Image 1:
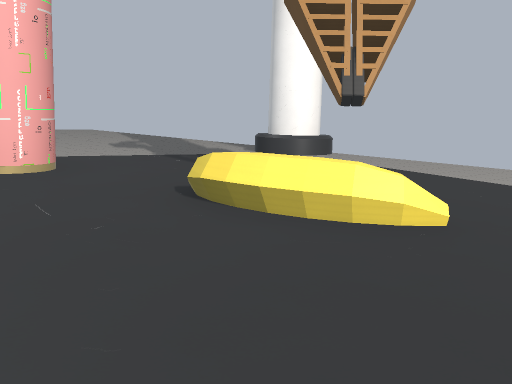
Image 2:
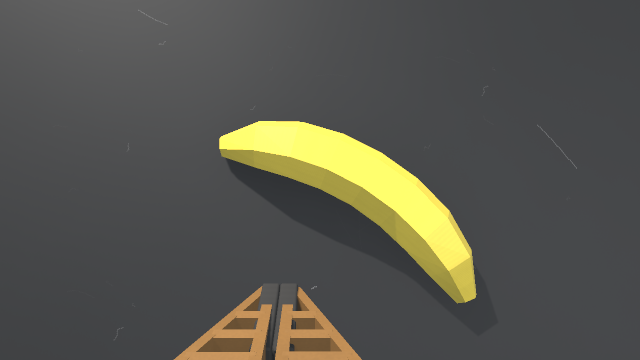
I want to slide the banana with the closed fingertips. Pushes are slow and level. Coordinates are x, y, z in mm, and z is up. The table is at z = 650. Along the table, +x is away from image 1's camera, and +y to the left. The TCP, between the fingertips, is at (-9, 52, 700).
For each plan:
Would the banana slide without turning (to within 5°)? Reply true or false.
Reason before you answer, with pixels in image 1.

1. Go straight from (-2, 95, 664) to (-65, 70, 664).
Center of mass: (283, 184)
Path: (267, 168) to (328, 185)
Looking along the push, its line passes 11 mm left of the center of mass.
Pushing on the left turns it clockwise.
Answer: false
